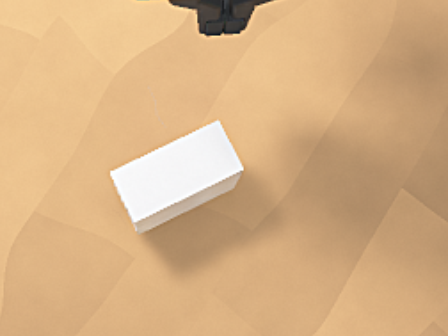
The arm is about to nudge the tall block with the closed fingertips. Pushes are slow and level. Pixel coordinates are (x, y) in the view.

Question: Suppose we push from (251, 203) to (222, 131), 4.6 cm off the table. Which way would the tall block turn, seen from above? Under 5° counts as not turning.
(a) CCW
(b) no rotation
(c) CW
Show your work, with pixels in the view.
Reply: In the view, it goes mostly up.
The center of mass is at (176, 180).
The push's line passes right of the center of mass.
Pushing up, right of the center of mass, turns it counterclockwise.
Answer: a
